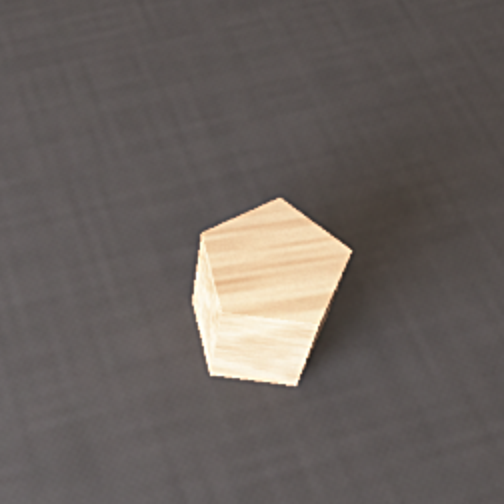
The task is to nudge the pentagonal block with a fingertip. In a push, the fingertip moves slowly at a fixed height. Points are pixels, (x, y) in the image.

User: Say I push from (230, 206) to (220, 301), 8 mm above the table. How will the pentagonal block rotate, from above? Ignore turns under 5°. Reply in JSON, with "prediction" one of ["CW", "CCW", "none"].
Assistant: {"prediction": "CCW"}
